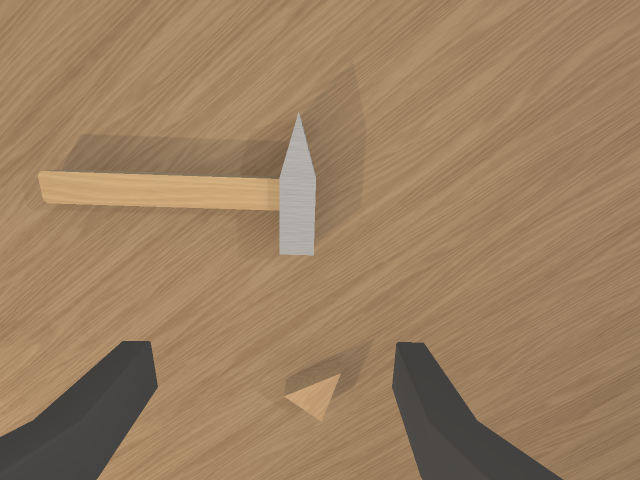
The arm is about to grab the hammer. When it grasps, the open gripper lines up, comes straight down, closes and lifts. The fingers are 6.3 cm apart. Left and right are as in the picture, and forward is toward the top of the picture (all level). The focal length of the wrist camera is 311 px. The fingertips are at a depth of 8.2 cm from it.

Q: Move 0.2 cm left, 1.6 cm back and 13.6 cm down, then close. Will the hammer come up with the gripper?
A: Yes
